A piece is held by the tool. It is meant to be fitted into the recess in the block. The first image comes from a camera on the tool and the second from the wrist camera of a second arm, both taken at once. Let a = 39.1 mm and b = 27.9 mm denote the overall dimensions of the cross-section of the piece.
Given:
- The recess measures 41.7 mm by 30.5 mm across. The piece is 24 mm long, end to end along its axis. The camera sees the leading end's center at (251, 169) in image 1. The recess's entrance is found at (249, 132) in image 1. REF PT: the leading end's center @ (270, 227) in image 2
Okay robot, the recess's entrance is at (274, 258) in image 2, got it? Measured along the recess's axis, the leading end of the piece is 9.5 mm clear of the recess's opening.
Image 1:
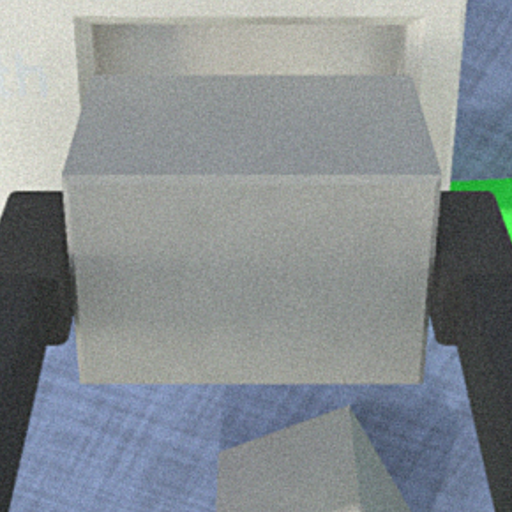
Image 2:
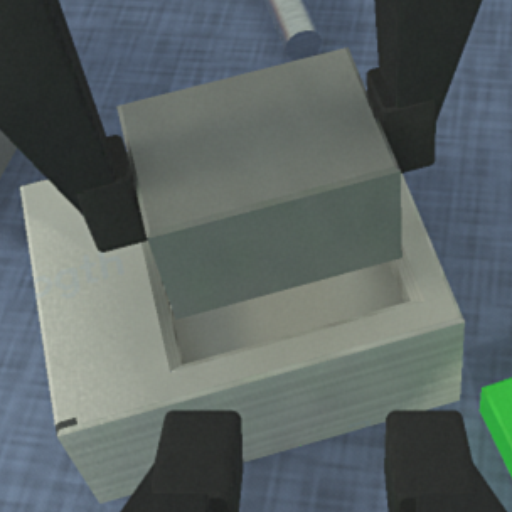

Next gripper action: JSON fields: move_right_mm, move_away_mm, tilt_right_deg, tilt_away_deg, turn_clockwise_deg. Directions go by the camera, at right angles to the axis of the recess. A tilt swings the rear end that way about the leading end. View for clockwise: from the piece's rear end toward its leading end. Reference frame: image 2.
{"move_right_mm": -0.3, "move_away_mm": 0.0, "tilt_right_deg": 0, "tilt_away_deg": 0, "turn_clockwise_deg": 0}
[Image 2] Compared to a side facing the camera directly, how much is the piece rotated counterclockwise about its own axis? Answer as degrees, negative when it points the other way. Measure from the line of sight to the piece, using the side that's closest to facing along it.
+5
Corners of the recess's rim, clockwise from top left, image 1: (89, 30), (409, 30), (396, 226), (103, 225)
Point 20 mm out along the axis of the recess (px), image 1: (248, 215)
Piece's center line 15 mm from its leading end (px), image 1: (251, 238)
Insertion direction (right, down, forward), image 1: [0.00, -0.42, 0.91]
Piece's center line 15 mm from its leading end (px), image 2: (260, 172)
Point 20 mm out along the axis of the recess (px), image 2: (261, 189)
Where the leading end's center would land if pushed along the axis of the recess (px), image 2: (276, 258)
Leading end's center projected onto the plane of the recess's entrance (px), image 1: (251, 132)
